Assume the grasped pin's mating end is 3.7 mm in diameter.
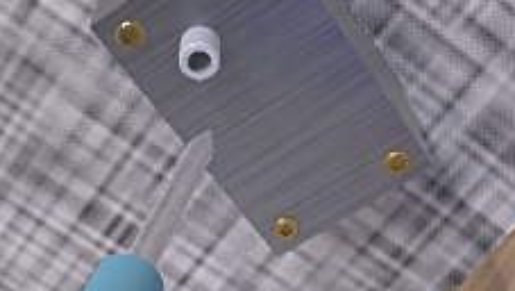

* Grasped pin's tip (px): [210, 131]
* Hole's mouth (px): [199, 62]
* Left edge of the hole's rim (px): [187, 61]
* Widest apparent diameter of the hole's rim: 25 px
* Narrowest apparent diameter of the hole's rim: 22 px
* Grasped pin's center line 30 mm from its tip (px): [152, 240]
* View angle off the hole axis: 23°
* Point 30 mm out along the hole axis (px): [195, 143]
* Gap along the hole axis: 28 mm
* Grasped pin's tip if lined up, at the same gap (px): [196, 136]
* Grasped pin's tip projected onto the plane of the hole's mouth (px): [211, 58]

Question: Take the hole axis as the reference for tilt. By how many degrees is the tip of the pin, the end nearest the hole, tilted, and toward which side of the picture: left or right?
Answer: 13° to the right

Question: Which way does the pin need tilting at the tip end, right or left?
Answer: Left

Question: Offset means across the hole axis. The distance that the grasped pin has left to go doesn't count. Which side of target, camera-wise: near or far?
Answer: Near.

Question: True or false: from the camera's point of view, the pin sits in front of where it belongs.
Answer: True
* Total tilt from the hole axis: 13°
